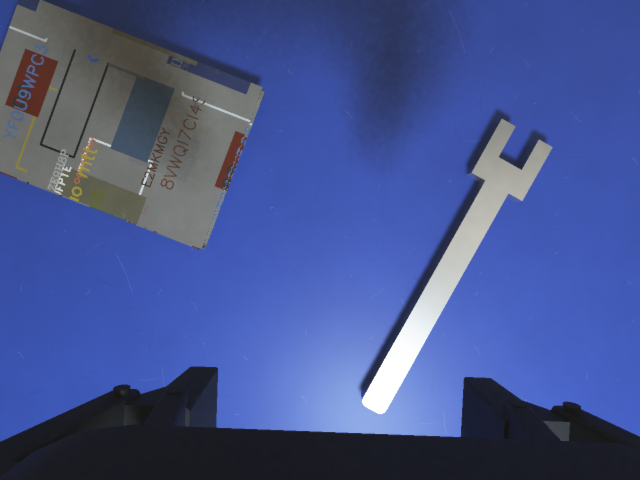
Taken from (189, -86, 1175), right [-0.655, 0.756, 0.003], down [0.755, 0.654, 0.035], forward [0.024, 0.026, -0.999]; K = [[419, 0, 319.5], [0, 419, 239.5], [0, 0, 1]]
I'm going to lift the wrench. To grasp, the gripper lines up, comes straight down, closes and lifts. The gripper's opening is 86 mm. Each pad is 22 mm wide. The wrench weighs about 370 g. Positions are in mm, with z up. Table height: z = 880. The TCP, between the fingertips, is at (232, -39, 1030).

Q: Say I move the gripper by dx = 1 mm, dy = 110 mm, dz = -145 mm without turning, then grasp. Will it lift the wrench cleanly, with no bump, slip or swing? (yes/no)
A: no
